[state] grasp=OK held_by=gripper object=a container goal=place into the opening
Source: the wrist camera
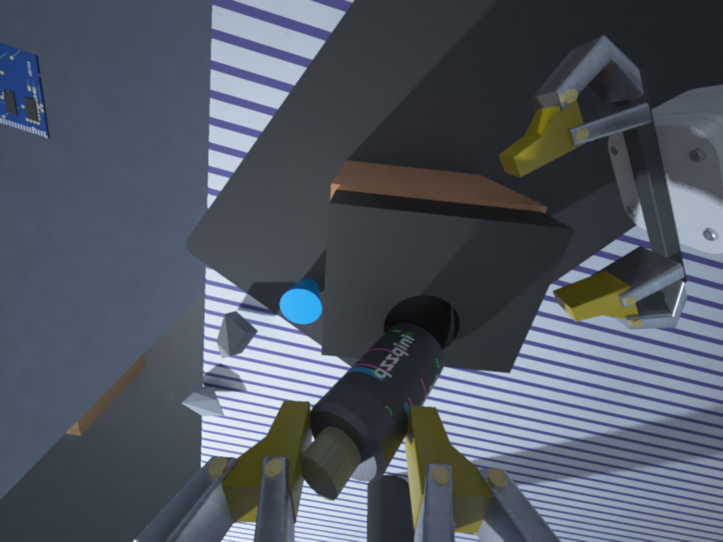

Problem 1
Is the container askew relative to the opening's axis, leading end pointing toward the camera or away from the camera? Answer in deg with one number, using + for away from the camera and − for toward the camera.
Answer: 12
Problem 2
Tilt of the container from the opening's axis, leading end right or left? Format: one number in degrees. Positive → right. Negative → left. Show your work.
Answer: Leading end at [414, 350]
50 mm back along its center line: [355, 427]
If it were straight, that would be at [434, 456]
The difference has a component of 73.0 px left
At about 2.96 px/mm, that's 73.0 / 2.96 = 24.7 mm
Its tail end leans asin(24.7 / 50) = 30° that way, so its leading end points right
Answer: 30
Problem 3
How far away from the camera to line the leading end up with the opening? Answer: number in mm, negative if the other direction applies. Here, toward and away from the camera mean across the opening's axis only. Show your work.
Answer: Leading end at [414, 350], opening at [421, 327]
Gap along the axis ≈ 7.2 mm
Pushed straight in, it lands at [412, 340]
Its miss has a component of 10.7 px away from the camera
Scale that way ≈ 1.61 px/mm
Offset = 10.7 / 1.61 = 6.6 mm
Answer: -6.6
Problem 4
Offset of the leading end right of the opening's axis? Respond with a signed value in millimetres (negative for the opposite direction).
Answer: -5.6
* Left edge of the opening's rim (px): [384, 334]
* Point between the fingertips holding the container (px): [358, 422]
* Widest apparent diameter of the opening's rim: 76 px
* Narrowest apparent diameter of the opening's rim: 60 px
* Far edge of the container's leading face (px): [416, 373]
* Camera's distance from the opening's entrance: 14.8 cm
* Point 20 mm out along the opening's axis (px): [428, 356]
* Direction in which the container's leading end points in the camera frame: [0.55, -0.33, 0.77]
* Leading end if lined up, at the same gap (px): [423, 337]
